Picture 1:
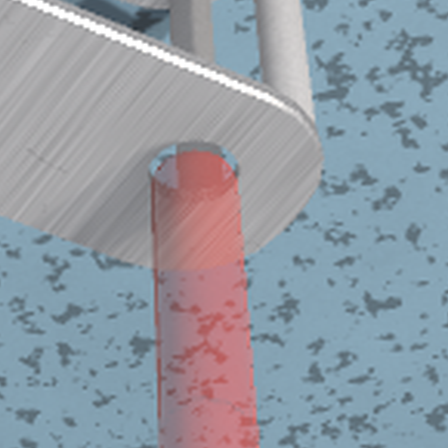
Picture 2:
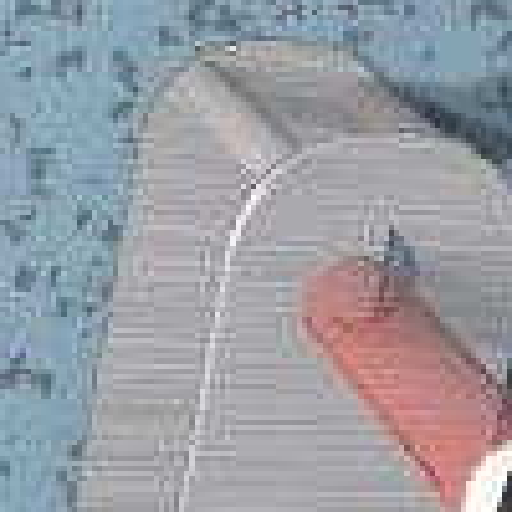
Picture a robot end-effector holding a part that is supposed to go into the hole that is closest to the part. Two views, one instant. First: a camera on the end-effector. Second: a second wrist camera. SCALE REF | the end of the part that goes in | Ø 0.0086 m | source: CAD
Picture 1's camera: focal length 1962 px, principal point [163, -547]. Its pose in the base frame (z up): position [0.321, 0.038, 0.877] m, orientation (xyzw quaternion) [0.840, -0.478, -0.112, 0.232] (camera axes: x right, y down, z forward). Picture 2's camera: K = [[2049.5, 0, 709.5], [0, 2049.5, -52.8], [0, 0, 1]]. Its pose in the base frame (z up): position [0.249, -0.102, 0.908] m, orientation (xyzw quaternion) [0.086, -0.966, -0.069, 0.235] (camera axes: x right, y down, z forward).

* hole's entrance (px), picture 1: [193, 172]
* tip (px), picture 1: [193, 177]
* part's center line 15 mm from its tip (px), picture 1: [201, 311]
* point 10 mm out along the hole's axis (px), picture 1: [198, 257]
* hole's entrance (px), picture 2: [366, 275]
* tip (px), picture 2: [349, 300]
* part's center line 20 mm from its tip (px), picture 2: [424, 384]
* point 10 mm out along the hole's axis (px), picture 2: [402, 313]
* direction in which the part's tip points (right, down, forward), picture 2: [-0.44, -0.17, 0.88]
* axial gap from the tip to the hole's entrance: 2.7 mm
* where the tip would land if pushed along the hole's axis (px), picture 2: [340, 290]
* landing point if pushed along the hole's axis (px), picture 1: [192, 155]
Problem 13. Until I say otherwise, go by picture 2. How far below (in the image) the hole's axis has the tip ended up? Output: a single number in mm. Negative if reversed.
1.0
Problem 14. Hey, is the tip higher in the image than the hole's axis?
no
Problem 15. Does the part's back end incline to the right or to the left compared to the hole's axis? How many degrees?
0°
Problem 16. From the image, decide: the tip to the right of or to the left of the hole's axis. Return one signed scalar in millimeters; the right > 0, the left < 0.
-2.3
